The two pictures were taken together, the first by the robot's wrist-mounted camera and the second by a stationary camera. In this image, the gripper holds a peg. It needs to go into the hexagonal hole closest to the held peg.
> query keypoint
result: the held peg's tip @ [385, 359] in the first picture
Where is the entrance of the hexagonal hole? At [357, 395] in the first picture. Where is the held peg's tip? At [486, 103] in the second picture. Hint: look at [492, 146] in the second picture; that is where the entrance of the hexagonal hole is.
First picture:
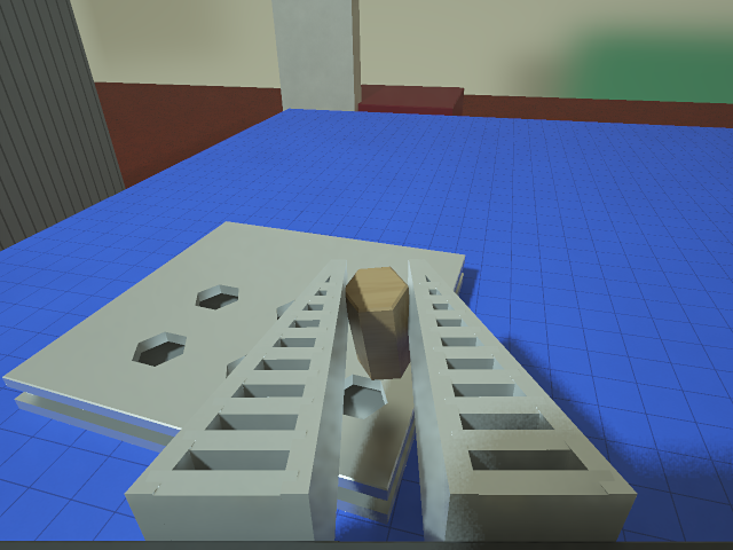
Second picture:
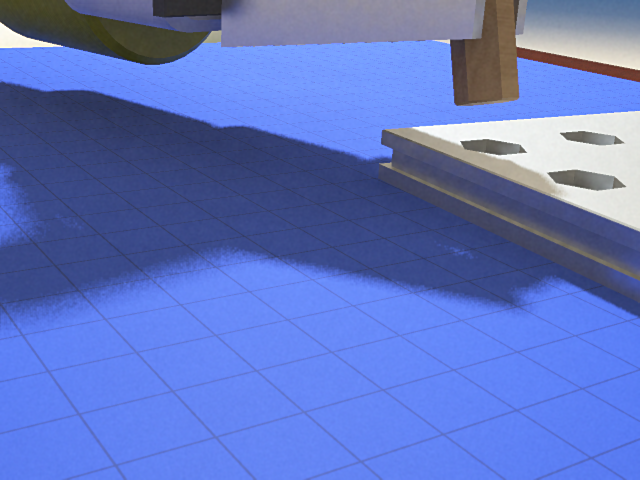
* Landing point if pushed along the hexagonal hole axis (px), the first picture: [385, 391]
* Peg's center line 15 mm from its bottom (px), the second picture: [482, 46]
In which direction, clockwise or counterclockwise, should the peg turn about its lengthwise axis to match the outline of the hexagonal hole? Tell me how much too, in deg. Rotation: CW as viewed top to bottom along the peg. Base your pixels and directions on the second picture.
Clockwise, 18 degrees
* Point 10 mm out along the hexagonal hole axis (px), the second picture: [497, 111]
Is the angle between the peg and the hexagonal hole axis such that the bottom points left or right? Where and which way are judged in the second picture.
Right
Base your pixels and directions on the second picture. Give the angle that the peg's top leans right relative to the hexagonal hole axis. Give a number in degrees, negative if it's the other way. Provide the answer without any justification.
-11
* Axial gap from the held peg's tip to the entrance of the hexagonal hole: 13.5 mm
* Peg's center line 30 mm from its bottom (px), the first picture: [375, 294]
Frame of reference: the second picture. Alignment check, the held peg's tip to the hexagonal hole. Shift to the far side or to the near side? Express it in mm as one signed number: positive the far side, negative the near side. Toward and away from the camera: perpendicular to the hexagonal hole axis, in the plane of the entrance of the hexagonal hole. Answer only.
8.6
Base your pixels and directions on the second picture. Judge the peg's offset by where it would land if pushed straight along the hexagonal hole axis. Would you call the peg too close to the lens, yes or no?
Yes
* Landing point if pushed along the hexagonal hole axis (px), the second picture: [481, 152]
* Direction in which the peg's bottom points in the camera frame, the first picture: [0.11, 0.69, 0.72]
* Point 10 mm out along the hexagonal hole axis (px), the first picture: [356, 371]
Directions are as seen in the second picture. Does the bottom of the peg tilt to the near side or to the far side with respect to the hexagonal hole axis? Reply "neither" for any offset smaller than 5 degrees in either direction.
Near side
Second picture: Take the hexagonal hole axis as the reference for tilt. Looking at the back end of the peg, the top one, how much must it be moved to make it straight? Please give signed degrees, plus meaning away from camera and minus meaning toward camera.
-13°
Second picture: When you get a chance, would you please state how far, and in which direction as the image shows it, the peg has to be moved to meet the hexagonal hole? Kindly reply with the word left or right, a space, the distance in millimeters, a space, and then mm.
right 3.0 mm
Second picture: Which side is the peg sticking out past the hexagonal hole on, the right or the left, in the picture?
left
